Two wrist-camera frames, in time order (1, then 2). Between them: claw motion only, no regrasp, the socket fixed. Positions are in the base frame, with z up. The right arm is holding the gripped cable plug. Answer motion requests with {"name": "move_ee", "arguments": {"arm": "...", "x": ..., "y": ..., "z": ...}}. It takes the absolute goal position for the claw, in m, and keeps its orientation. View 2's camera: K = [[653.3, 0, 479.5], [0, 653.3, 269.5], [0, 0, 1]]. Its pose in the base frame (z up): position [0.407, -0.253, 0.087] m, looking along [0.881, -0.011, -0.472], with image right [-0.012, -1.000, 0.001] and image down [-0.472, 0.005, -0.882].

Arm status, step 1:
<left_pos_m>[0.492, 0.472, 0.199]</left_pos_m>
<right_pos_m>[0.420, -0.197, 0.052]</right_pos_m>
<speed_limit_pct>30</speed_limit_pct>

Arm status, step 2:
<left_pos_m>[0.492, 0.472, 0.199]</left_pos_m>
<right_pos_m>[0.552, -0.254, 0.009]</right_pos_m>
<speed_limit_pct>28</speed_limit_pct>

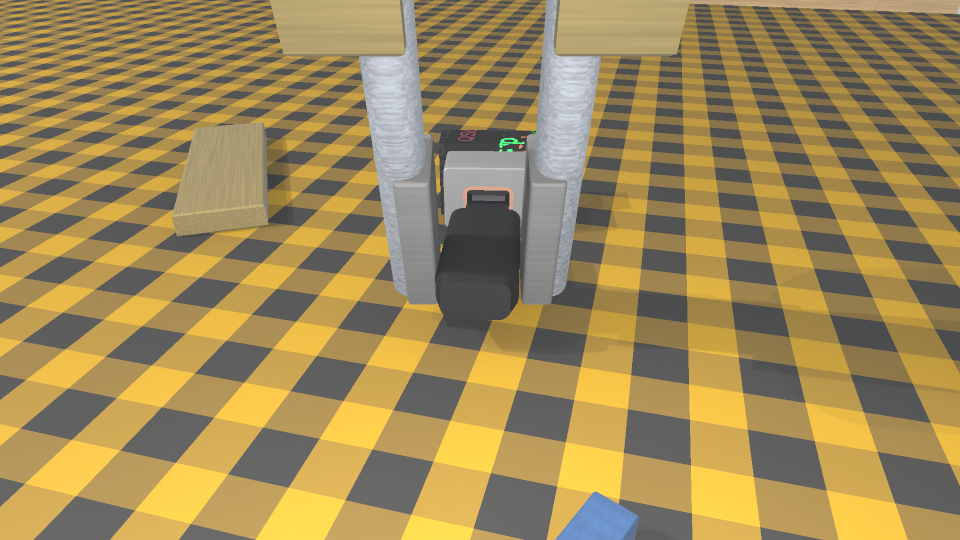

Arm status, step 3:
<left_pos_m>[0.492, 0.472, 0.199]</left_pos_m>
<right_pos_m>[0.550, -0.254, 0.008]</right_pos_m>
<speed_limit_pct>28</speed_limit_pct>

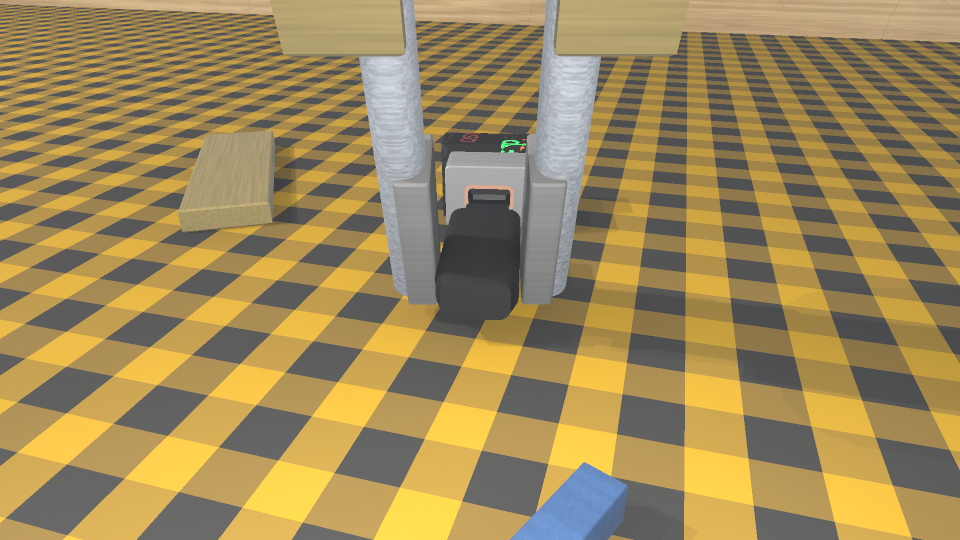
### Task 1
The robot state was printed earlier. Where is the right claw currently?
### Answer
[0.550, -0.254, 0.008]
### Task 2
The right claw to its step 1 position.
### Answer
{"name": "move_ee", "arguments": {"arm": "right", "x": 0.420, "y": -0.197, "z": 0.052}}
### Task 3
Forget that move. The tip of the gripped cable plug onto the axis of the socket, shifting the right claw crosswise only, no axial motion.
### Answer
{"name": "move_ee", "arguments": {"arm": "right", "x": 0.550, "y": -0.254, "z": 0.008}}
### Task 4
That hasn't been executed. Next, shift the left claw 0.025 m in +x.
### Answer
{"name": "move_ee", "arguments": {"arm": "left", "x": 0.517, "y": 0.472, "z": 0.199}}
